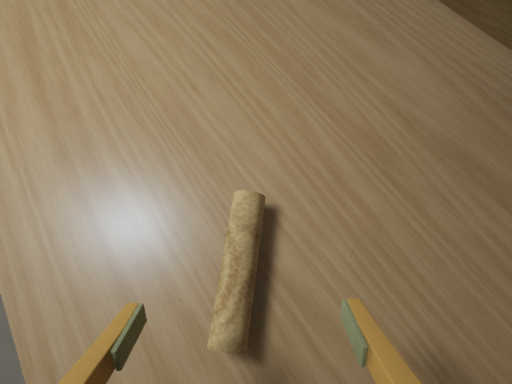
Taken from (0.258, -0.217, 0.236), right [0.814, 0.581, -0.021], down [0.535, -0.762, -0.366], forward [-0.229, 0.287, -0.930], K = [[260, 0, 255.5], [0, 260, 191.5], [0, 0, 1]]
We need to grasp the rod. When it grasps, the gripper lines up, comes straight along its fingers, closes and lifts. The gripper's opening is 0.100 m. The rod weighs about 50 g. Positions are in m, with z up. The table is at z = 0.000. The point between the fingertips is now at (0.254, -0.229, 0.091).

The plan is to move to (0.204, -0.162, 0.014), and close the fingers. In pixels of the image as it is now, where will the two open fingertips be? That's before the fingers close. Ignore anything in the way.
(192, 205) and (303, 202)

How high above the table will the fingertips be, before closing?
0.014 m

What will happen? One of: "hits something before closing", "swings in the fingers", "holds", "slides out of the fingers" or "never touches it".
holds

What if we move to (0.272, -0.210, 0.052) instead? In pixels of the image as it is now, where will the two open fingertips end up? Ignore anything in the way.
(209, 299) and (361, 296)

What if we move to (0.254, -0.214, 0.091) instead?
(164, 287) and (354, 283)
